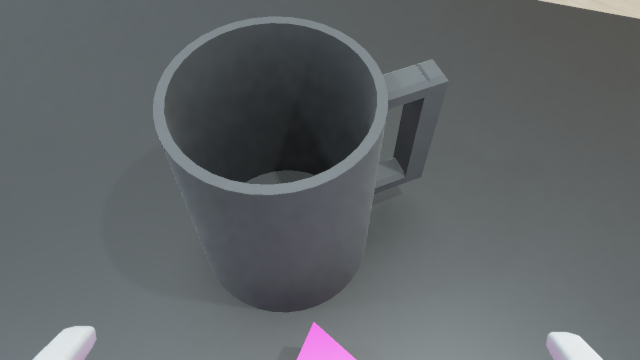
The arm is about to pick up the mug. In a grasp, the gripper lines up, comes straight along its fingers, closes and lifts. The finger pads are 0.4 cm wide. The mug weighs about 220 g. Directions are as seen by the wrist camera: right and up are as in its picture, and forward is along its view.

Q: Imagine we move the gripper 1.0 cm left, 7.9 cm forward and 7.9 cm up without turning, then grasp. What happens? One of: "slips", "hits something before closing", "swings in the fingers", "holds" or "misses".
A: misses

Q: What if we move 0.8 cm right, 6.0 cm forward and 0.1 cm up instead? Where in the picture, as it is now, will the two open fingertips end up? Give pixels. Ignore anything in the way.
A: (214, 270) and (485, 273)
